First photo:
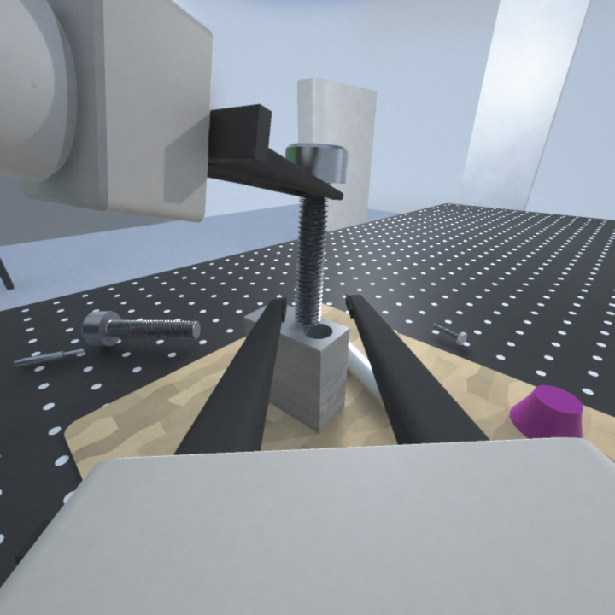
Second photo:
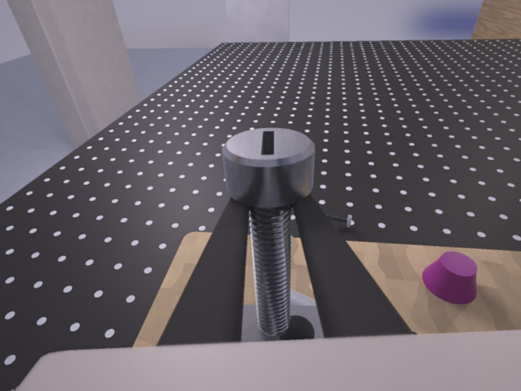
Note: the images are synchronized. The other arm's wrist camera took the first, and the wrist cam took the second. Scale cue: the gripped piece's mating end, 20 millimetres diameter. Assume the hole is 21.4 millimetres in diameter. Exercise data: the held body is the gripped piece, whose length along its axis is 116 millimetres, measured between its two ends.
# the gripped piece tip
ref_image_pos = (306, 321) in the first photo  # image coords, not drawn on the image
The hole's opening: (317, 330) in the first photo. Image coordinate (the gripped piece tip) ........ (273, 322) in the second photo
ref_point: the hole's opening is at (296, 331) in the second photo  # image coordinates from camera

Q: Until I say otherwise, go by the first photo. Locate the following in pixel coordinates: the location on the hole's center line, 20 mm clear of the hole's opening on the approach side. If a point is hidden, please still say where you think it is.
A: (318, 305)
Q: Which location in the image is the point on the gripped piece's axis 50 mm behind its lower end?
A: (310, 255)
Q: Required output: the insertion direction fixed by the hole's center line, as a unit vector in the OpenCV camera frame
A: [0.01, 0.89, 0.46]
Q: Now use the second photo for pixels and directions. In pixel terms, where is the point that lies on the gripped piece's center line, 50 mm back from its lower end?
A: (271, 261)
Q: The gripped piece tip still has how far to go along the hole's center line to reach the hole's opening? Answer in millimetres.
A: 1.0 mm
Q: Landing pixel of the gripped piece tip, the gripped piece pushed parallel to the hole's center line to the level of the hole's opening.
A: (273, 323)
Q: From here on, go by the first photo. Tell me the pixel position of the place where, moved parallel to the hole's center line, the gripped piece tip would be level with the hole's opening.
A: (307, 322)
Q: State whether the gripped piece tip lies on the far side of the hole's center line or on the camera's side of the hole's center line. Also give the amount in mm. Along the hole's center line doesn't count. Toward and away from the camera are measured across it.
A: far side, 11.9 mm
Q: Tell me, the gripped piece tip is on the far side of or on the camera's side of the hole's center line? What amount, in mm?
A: far side, 11.9 mm
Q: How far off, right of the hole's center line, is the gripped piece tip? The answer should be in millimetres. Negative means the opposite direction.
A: -7.9
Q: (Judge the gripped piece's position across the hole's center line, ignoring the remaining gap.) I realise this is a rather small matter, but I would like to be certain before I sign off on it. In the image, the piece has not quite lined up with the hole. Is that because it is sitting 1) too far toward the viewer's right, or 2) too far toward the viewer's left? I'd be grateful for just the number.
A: 2
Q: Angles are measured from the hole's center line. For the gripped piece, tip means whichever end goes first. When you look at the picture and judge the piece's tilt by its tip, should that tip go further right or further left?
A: The tip should go further right.
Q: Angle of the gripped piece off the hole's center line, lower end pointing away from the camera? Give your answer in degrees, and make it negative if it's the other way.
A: -4
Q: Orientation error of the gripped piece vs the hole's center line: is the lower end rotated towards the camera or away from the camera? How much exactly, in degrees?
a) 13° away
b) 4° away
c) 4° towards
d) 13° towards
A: c
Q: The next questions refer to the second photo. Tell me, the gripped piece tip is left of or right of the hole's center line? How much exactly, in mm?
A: left, 13.5 mm
